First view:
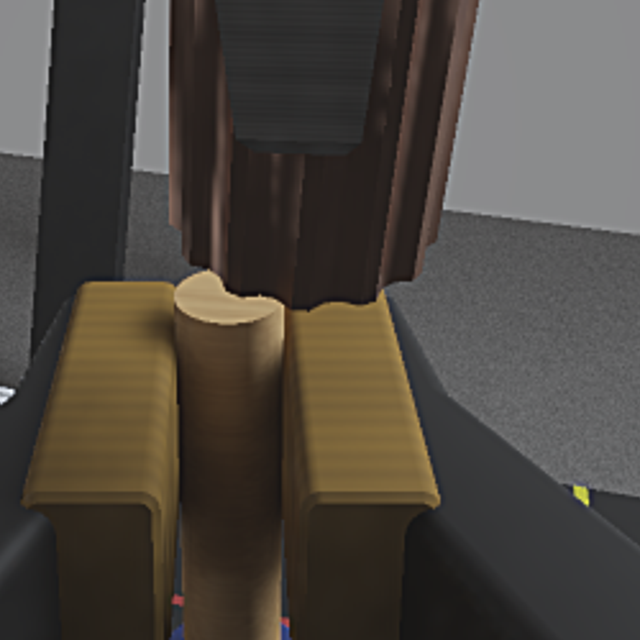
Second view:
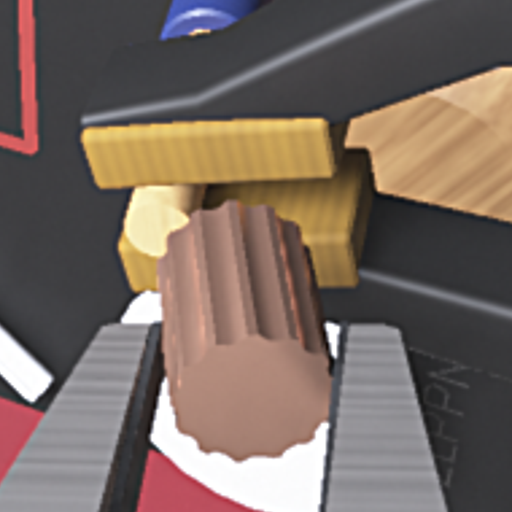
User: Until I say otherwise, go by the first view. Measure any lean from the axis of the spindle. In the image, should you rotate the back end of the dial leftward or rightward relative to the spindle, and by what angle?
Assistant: Leftward, 2.7°

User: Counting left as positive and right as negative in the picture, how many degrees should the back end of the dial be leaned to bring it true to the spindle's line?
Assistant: 2.7°

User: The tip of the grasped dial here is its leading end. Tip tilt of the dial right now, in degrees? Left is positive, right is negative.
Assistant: +2.7°

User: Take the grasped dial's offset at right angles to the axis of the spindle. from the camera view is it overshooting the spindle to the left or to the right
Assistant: to the right

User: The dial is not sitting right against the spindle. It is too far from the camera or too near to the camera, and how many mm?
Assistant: Too near to the camera, by 12.4 mm.

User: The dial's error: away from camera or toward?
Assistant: Toward the camera.

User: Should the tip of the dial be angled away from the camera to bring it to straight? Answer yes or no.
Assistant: no

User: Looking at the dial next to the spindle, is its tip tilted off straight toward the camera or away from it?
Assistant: Its tip is tilted off away from the camera.

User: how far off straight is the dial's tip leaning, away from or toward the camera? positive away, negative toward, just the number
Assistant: +13.8°
